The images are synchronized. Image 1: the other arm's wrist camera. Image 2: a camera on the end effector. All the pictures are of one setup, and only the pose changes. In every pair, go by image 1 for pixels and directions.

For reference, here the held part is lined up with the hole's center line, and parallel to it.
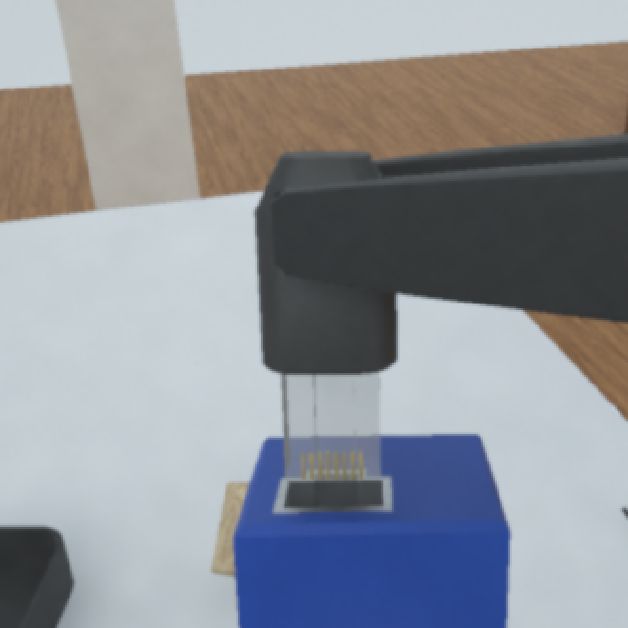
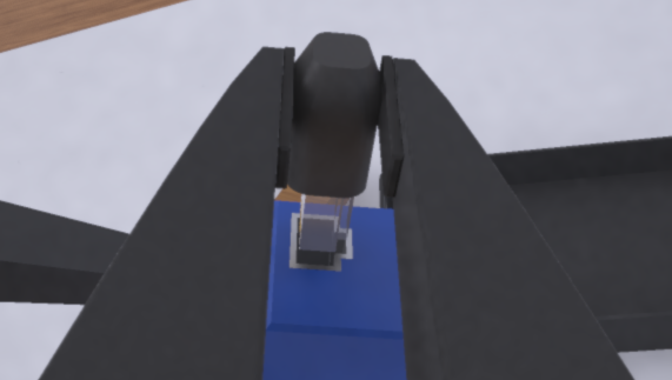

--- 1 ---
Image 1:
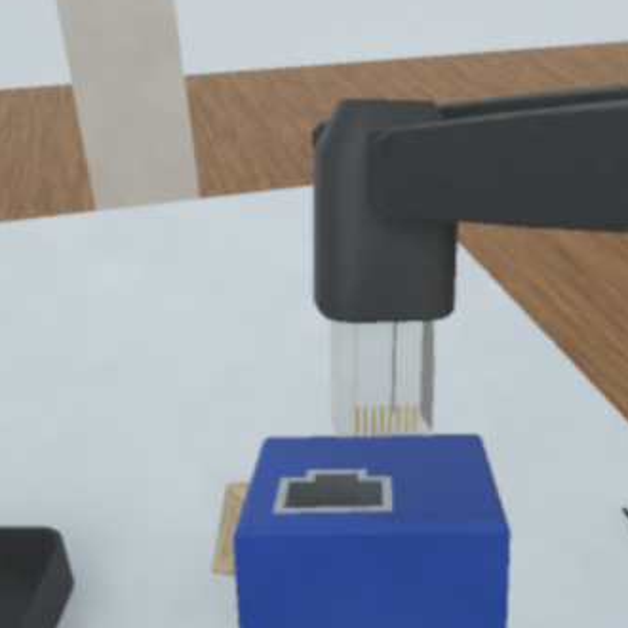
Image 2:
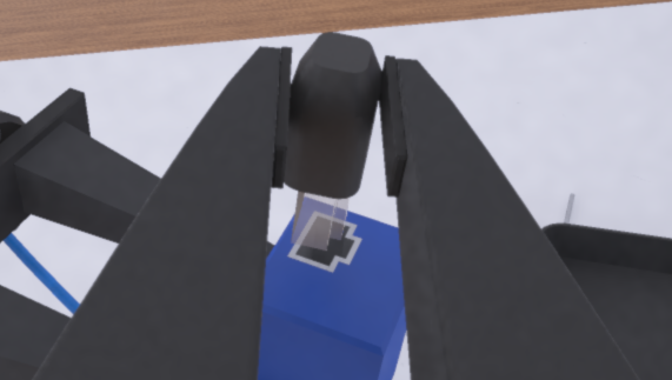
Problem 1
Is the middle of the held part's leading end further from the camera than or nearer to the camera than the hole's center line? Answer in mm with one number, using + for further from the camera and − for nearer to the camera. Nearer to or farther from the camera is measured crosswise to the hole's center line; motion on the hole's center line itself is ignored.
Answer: -0.7

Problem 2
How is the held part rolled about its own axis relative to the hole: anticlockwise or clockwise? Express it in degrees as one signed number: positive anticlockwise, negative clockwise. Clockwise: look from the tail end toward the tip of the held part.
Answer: 11

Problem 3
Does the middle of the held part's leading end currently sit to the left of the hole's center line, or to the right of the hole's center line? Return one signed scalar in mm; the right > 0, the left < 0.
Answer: 5.9

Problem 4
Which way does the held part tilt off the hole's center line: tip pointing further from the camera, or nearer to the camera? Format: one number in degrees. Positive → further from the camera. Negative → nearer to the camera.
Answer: -2

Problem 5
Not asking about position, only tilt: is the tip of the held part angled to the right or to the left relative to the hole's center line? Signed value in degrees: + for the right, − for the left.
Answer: -2
